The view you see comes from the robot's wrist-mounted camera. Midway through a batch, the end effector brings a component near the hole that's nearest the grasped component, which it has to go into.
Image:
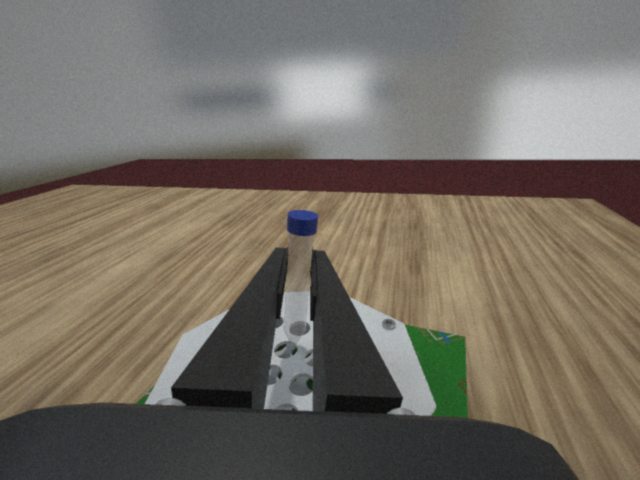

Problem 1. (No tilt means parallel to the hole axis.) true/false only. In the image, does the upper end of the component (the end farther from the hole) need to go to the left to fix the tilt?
true
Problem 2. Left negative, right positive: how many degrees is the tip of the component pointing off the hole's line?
-8°
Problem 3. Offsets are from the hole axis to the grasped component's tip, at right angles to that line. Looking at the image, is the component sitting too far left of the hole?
No
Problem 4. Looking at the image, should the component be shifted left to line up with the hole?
Yes
